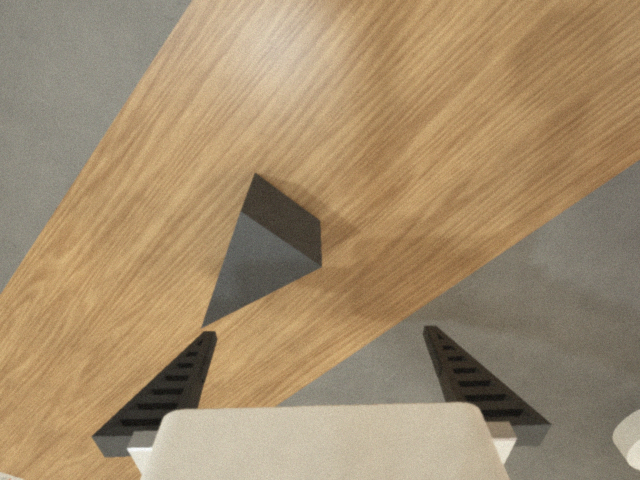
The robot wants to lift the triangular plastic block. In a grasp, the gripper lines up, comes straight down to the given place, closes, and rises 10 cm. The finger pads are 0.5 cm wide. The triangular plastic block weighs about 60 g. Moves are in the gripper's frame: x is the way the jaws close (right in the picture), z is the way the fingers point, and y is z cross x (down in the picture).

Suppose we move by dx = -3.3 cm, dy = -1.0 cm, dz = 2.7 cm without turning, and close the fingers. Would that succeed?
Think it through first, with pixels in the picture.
Open fingertips: (155, 279) and (342, 275)
Their height above the table: 3.9 cm
Way in: clear.
The fingers overlap it by 0.5 cm from their tips.
Width at the pads: 3.3 cm
Once gripped, the pads press on it about 20° from head-on.
Weight: about 60 g
Center of mass: (258, 247), 0.6 cm horizontally from the middle of where it's gripped
The pads can hold that.
Answer: Yes

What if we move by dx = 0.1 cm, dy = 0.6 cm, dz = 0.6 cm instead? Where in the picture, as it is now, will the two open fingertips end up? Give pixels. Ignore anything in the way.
(223, 334) and (418, 329)

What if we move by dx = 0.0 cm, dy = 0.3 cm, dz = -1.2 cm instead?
(211, 362) and (429, 356)

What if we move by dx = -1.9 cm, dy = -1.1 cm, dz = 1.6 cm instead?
(177, 291) and (375, 287)
